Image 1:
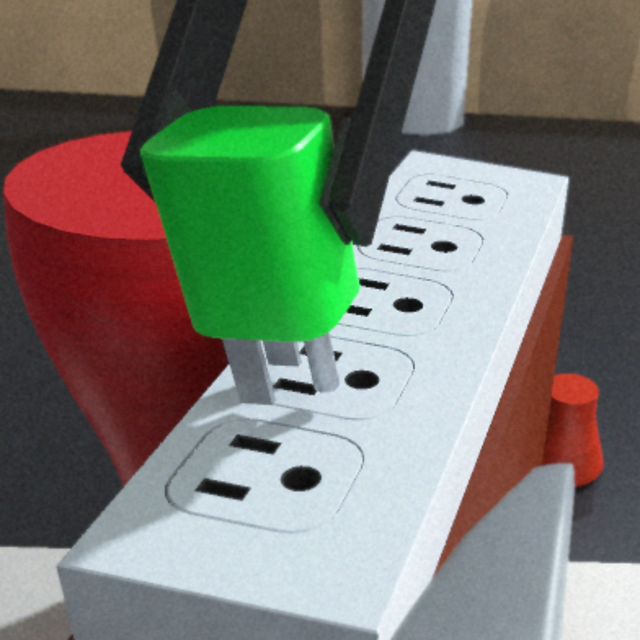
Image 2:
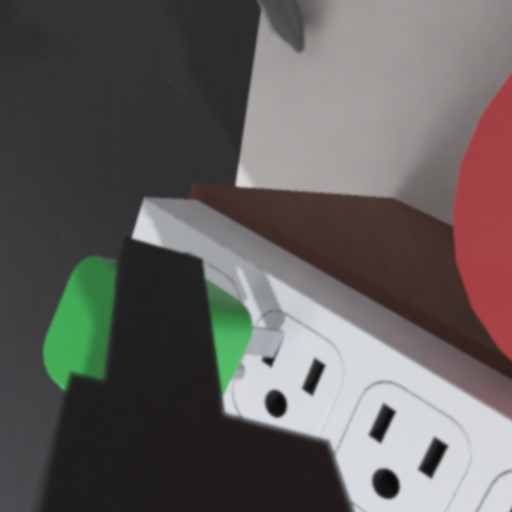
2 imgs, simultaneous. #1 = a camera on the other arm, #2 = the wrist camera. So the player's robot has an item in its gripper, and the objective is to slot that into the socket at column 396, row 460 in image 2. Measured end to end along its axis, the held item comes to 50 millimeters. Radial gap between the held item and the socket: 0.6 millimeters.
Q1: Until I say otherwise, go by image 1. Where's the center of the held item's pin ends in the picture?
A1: [297, 385]

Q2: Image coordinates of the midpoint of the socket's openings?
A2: [383, 300]

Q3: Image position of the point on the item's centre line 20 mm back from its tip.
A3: [275, 292]

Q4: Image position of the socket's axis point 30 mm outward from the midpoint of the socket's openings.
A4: [385, 175]

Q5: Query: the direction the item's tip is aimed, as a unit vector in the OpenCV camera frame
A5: [0.04, 0.82, 0.58]

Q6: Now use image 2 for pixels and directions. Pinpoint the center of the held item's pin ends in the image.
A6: [249, 349]

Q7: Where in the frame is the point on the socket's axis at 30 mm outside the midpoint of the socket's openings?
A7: [312, 490]

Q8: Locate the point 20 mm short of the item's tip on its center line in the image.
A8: [192, 343]

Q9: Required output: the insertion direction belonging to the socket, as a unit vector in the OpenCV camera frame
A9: [0.71, -0.08, 0.70]

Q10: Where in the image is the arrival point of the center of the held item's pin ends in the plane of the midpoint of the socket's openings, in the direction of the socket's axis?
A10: [258, 348]

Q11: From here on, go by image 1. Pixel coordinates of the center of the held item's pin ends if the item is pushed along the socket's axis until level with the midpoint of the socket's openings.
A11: [298, 399]

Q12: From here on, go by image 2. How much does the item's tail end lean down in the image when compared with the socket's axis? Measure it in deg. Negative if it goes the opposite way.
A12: -8

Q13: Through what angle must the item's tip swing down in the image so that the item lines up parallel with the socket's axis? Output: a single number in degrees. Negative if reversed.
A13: -8

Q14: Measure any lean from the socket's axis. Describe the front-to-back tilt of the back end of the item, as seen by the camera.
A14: Leaning toward the camera

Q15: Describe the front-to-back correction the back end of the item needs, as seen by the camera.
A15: Leaning away from the camera

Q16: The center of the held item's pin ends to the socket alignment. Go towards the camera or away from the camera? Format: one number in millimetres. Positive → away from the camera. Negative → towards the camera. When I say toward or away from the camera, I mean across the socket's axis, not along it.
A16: -28.5

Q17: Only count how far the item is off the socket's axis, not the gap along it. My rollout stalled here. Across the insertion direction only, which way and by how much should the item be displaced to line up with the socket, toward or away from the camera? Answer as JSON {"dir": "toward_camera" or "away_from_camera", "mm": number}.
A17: {"dir": "toward_camera", "mm": 28.5}
